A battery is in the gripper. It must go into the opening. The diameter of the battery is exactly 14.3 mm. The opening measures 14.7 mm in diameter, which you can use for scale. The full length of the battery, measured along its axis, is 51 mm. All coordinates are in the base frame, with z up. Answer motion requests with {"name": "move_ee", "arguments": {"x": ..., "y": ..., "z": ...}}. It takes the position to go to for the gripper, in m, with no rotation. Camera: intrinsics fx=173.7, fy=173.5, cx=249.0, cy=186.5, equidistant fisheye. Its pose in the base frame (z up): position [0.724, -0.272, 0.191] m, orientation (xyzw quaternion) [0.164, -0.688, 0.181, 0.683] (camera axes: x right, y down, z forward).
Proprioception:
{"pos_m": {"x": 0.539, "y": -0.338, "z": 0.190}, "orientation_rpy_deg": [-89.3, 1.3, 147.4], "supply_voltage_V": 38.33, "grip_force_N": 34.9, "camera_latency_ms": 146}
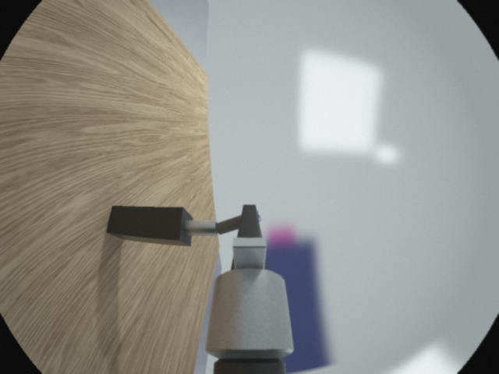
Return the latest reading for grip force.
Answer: 34.9 N
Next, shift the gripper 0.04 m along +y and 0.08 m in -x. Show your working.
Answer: Now at {"x": 0.539, "y": -0.338, "z": 0.190}
Move by {"x": -0.080, "y": 0.040, "z": 0.000}
x: 0.539 - 0.080 = 0.459
y: -0.338 + 0.040 = -0.298
z: 0.190 + 0.000 = 0.190
So: {"name": "move_ee", "arguments": {"x": 0.459, "y": -0.298, "z": 0.190}}
